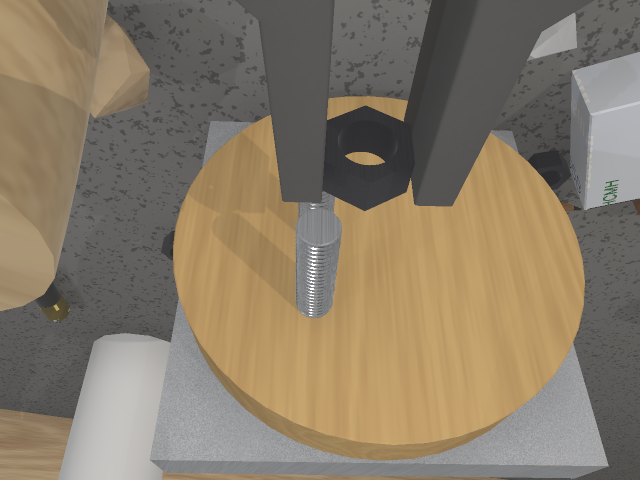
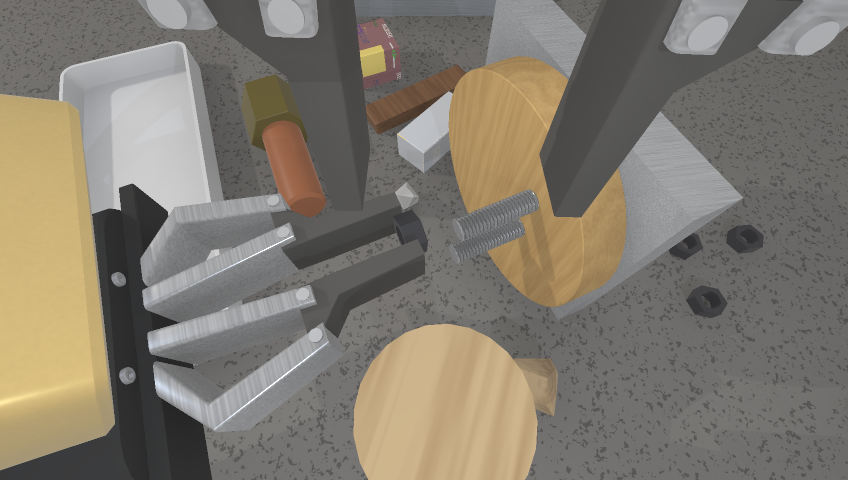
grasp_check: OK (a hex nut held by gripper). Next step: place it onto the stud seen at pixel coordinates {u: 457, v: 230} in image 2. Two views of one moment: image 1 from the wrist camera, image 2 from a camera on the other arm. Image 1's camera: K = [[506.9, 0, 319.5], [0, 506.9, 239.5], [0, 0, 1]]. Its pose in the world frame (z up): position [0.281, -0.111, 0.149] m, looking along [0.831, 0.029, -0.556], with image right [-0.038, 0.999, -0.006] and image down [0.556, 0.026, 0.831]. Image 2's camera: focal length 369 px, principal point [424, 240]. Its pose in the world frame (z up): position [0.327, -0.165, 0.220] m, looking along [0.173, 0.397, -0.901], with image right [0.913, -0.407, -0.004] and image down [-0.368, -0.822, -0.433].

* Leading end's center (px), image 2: [419, 230]
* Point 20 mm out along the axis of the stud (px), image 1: [323, 160]

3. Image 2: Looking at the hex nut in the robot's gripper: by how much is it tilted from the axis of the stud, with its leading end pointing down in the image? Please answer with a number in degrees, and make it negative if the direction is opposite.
1

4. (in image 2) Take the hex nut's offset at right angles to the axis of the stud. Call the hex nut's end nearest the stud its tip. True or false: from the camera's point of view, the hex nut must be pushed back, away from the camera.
False

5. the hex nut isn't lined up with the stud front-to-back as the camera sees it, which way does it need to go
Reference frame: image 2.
forward, toward the camera
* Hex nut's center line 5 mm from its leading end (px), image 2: [408, 234]
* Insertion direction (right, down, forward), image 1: [-0.04, 0.56, 0.83]
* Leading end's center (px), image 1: [362, 172]
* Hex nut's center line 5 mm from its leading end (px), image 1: [365, 155]
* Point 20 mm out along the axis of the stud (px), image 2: [411, 248]
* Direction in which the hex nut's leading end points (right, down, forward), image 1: [-0.04, 0.53, 0.85]
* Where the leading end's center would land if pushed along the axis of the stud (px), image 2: [448, 218]
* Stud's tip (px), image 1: [318, 226]
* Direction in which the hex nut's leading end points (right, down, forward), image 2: [0.91, -0.36, 0.20]
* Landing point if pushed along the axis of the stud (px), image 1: [356, 213]

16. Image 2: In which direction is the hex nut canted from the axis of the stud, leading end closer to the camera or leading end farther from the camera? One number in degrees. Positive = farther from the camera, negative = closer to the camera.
2

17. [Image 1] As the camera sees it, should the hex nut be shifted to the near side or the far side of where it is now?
the near side

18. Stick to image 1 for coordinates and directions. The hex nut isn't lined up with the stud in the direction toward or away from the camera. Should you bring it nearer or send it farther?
Nearer
